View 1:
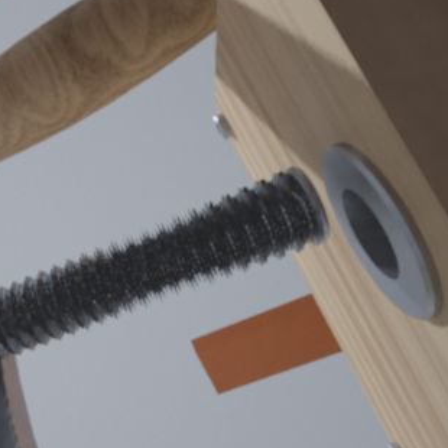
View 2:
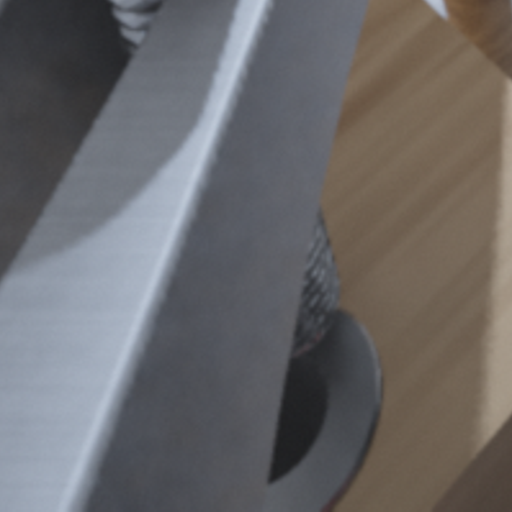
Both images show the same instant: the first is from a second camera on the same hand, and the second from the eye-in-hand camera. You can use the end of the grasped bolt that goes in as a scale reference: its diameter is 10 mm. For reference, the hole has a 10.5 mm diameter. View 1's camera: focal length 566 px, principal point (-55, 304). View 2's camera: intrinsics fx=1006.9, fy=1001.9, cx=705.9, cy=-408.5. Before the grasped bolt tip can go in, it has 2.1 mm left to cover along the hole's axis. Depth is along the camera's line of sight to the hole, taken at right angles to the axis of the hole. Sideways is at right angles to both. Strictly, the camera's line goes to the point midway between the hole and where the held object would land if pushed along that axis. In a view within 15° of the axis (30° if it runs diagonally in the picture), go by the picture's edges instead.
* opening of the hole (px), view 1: (369, 234)
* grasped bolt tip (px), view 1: (310, 203)
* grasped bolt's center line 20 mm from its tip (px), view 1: (140, 269)
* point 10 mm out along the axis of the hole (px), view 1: (267, 275)
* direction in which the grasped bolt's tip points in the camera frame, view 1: [0.86, -0.36, -0.35]
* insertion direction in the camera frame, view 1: [0.83, -0.41, -0.38]
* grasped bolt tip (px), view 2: (289, 306)
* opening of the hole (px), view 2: (269, 416)
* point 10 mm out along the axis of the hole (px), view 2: (242, 370)
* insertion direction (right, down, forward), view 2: [0.00, 0.84, 0.54]
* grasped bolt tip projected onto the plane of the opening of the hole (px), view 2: (294, 316)
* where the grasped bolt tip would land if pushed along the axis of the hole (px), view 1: (330, 194)
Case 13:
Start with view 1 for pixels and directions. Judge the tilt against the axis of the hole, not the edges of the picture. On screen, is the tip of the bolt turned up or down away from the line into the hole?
down
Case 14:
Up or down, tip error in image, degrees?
Down 3°
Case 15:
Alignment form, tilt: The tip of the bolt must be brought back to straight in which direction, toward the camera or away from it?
The tip must be brought back 2° toward the camera.
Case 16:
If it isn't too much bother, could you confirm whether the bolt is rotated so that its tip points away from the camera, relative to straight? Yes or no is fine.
Yes
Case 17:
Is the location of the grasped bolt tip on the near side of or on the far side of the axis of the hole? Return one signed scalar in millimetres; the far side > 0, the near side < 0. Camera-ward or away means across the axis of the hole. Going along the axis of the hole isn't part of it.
5.9
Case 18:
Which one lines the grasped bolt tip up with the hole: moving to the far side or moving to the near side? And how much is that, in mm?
5.9 mm to the near side
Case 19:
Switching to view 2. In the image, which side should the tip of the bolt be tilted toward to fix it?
Right
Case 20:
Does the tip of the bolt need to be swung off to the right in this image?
Yes.
